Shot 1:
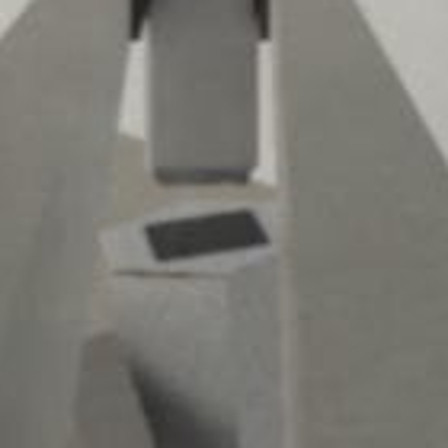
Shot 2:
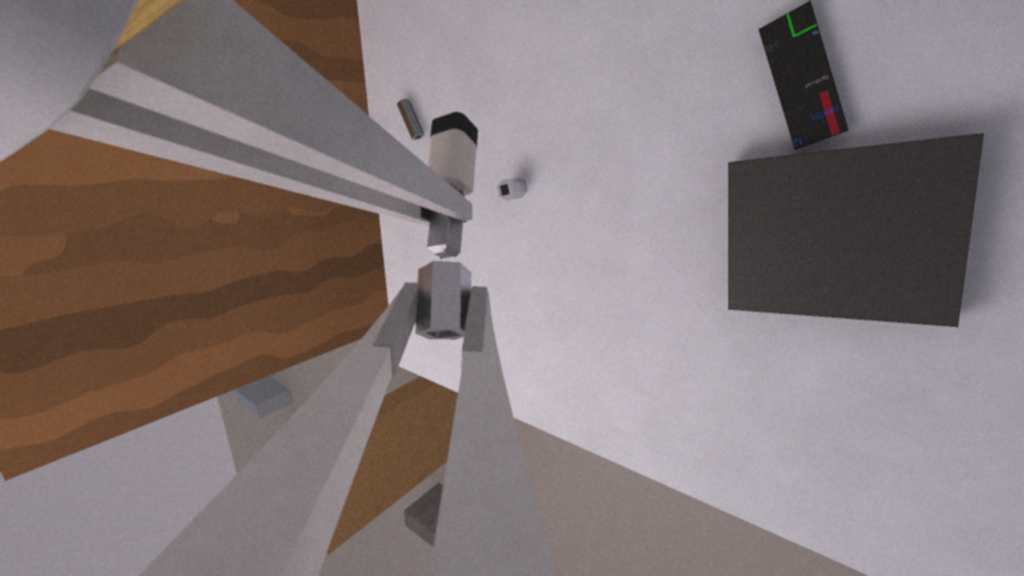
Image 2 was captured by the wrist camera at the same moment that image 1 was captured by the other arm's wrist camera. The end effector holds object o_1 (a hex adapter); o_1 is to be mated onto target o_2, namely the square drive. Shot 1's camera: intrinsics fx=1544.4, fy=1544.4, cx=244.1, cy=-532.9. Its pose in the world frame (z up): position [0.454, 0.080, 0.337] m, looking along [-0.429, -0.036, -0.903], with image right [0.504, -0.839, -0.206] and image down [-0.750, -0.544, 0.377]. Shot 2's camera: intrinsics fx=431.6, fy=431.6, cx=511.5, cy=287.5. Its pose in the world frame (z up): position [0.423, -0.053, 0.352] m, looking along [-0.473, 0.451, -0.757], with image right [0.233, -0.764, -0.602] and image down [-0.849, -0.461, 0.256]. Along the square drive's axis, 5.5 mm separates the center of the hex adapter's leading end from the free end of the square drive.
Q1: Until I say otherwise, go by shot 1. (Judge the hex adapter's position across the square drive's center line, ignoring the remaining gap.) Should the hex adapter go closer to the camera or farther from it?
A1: Closer
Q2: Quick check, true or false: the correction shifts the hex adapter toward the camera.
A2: True
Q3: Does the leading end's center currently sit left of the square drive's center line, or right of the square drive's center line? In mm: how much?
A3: 0 mm
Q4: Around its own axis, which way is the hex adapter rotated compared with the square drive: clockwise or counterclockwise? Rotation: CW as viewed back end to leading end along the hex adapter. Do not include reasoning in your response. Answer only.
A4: clockwise
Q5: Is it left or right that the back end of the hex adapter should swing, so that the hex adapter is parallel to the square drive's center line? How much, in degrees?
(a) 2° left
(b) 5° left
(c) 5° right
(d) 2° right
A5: b
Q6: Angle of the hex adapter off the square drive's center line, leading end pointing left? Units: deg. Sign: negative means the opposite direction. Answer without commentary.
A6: 5
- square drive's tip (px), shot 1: (202, 173)
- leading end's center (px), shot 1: (205, 234)
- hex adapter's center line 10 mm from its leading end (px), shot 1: (215, 358)
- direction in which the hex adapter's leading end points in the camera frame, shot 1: [-0.09, -0.99, 0.14]
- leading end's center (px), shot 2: (445, 270)
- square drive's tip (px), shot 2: (443, 255)
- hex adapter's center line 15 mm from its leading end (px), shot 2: (444, 308)
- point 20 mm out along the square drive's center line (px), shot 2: (438, 306)
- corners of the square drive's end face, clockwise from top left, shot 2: (428, 253), (445, 250), (457, 257), (441, 259)
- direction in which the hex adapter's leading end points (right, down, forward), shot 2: [-0.03, -0.94, 0.33]
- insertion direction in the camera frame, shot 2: [0.04, -0.96, 0.28]
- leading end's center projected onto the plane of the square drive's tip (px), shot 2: (446, 256)
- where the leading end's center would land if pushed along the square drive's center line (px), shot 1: (205, 167)
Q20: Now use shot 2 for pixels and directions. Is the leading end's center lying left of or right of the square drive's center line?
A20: right
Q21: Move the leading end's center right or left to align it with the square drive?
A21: left
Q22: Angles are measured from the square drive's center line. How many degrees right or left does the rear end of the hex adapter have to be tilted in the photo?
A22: 3° left.
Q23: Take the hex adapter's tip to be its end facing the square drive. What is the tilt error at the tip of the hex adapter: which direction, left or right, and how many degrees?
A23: Left, 3°
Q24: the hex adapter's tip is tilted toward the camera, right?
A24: no
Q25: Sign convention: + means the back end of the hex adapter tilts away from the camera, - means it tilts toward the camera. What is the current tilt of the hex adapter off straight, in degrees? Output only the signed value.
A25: -4
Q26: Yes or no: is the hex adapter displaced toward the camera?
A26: No
